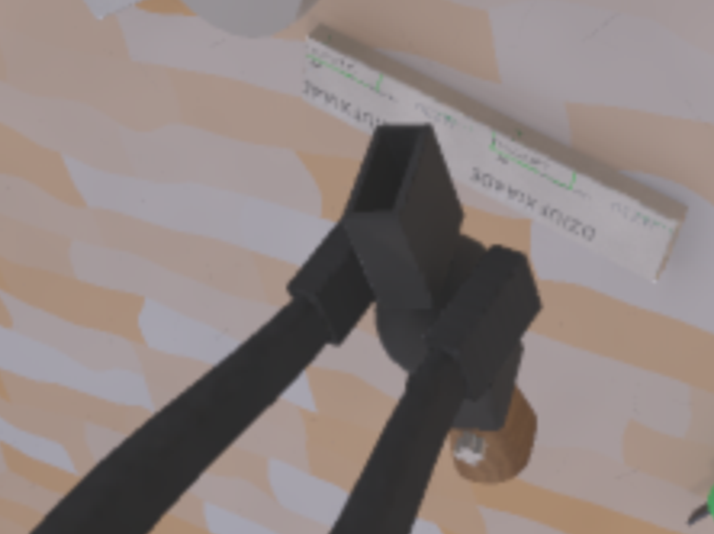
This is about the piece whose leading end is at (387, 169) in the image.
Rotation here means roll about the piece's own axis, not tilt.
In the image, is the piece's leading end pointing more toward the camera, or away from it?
toward
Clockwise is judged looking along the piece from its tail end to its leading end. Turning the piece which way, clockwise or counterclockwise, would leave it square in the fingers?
counterclockwise
